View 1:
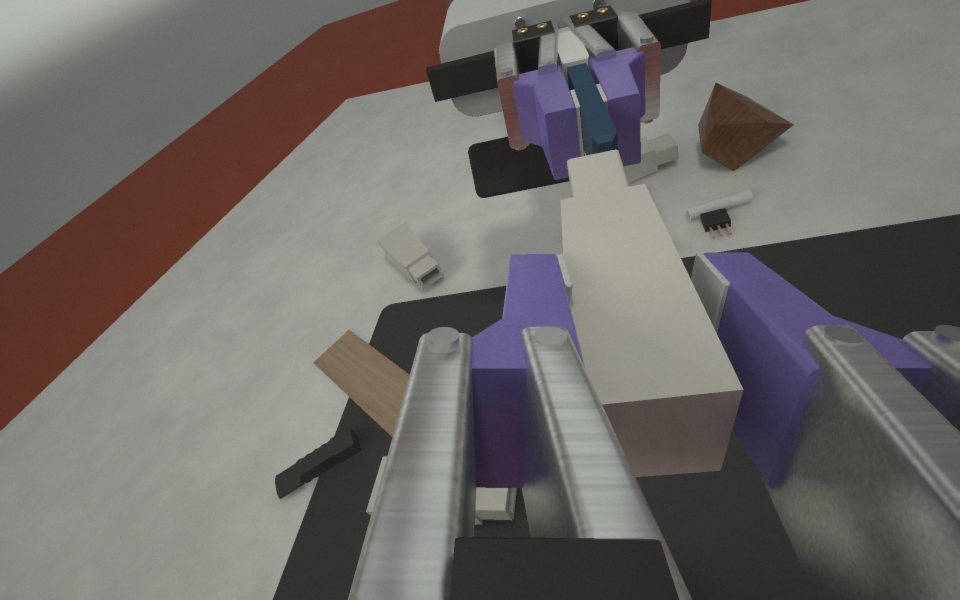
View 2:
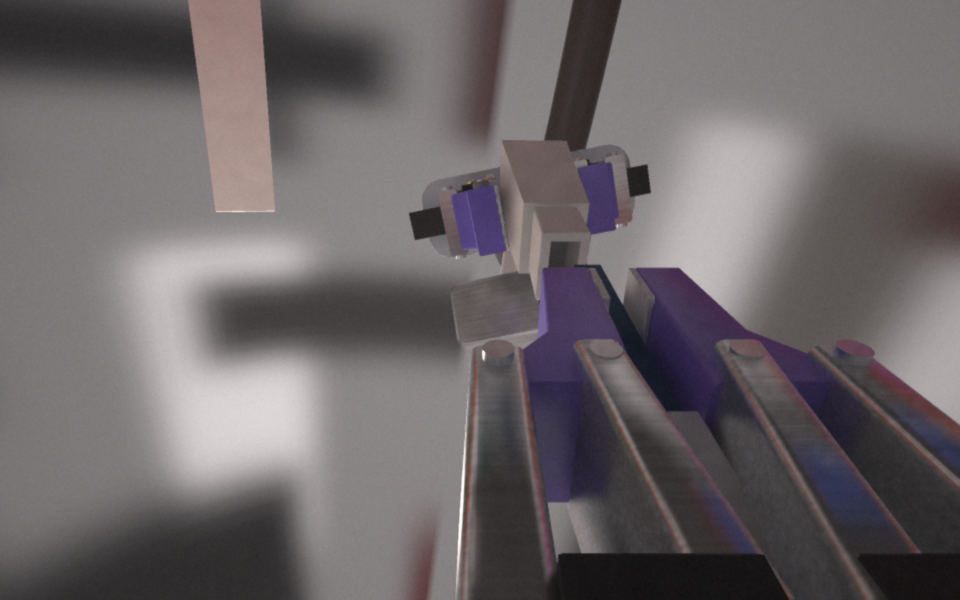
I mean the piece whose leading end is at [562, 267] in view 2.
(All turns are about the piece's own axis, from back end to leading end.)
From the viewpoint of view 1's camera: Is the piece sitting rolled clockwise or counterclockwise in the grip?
counterclockwise
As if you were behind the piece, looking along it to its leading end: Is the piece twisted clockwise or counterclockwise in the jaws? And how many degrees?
counterclockwise, 13°
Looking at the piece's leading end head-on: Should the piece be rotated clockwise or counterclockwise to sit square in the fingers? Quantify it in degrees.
counterclockwise, 13°
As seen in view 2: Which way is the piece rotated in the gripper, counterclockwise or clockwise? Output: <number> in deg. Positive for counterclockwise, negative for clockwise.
-13
